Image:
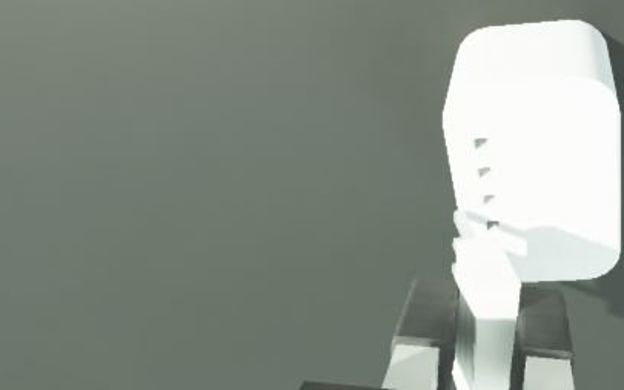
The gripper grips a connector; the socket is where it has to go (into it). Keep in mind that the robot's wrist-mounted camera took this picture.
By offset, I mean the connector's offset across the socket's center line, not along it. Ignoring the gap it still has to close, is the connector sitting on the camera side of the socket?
No
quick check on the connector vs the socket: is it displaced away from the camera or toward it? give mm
away from the camera, 19.9 mm
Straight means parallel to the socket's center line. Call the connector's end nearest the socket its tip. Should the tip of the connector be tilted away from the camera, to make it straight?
No
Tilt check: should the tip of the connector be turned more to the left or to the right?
right
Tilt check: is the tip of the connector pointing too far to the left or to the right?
left
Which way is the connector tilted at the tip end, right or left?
Left
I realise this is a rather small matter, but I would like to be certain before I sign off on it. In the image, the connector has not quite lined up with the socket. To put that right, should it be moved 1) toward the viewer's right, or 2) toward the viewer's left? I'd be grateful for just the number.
1
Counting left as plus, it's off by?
5.9 mm
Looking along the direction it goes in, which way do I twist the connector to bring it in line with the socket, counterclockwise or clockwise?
Twist it 10° counterclockwise.
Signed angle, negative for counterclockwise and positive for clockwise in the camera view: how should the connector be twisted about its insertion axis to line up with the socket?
-10°
